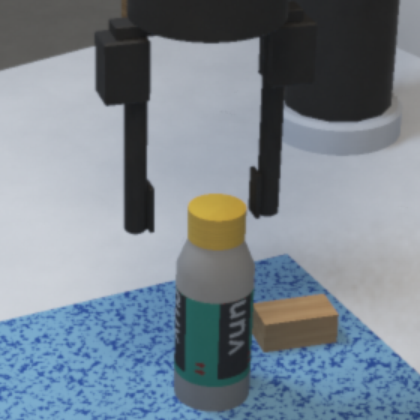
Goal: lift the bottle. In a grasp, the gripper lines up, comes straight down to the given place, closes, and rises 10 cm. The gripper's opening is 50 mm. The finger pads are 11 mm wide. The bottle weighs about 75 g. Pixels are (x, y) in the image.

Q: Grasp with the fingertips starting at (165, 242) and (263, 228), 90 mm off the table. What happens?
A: It's held firmly, and lifts cleanly.
